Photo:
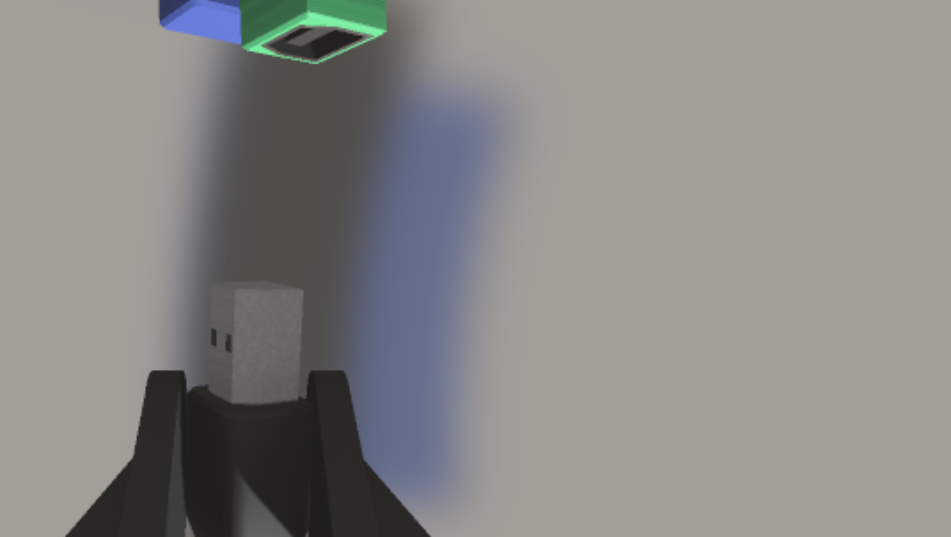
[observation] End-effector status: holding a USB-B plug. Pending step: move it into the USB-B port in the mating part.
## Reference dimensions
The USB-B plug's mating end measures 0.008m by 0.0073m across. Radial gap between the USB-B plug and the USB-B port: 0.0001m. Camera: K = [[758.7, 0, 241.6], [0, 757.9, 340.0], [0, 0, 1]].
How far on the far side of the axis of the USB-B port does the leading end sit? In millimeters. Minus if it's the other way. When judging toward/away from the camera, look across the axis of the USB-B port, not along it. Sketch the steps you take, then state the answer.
Leading end at [253, 285], USB-B port at [312, 42]
Gap along the axis ≈ 25.1 mm
Pushed straight in, it lands at [245, 44]
Its miss has a component of 2.4 px toward the camera
Scale that way ≈ 3.32 px/mm
Offset = 2.4 / 3.32 = 0.7 mm
So: -0.7

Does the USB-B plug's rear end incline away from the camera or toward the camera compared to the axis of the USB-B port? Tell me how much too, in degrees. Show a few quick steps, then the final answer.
If it were straight, the USB-B plug would be seen about 88° from end-on
It's seen about 96° from end-on
Its rear end leans 96 - 88 = 8° away from the camera, so its leading end points toward the camera
So: away, 8 degrees

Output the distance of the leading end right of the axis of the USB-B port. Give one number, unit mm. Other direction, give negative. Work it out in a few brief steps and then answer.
Leading end at [253, 285], USB-B port at [312, 42]
Gap along the axis ≈ 25.1 mm
Pushed straight in, it lands at [245, 44]
Its miss has a component of 67.1 px left
Scale that way ≈ 9.61 px/mm
Offset = 67.1 / 9.61 = 7.0 mm
So: -7.0

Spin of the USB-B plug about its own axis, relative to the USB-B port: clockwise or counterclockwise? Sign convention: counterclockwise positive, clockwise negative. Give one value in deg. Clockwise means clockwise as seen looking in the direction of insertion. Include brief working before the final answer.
Across its leading end, its midline runs from [222, 285] to [283, 284]
Matched to the USB-B port, that would run from [224, 286] to [281, 284]
So it's rolled about 7° counterclockwise
So: +7

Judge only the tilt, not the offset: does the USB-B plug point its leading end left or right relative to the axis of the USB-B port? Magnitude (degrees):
right, 5 degrees

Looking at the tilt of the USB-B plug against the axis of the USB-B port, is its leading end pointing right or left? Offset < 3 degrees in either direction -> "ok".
right
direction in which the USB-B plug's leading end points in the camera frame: [0.04, -0.98, -0.17]
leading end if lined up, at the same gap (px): [320, 283]
